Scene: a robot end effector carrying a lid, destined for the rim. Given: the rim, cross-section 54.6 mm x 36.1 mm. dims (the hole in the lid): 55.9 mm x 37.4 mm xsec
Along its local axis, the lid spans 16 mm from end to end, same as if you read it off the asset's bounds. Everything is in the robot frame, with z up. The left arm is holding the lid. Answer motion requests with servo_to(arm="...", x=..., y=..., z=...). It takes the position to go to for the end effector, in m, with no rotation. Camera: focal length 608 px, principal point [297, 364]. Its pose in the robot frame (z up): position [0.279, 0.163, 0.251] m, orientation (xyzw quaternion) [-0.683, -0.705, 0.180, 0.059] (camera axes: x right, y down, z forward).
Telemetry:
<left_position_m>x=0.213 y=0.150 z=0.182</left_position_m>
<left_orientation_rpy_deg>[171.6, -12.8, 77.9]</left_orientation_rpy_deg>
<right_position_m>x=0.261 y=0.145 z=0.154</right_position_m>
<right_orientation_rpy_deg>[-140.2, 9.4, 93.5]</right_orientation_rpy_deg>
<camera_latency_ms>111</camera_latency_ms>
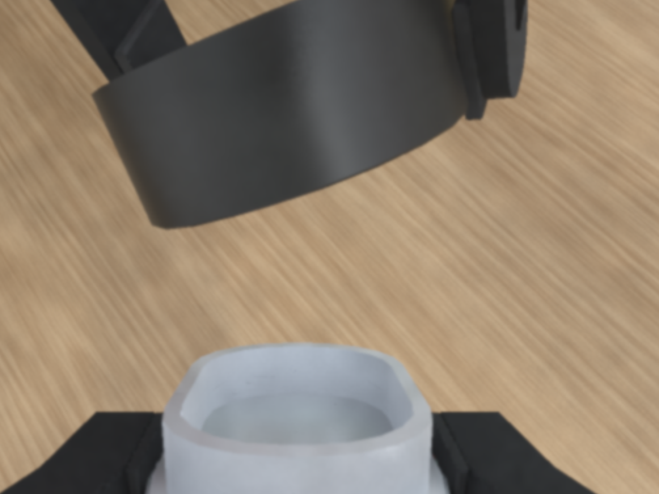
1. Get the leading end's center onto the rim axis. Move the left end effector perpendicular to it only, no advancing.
servo_to(arm="left", x=0.215, y=0.147, z=0.185)
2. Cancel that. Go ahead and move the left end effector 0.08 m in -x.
servo_to(arm="left", x=0.133, y=0.150, z=0.182)
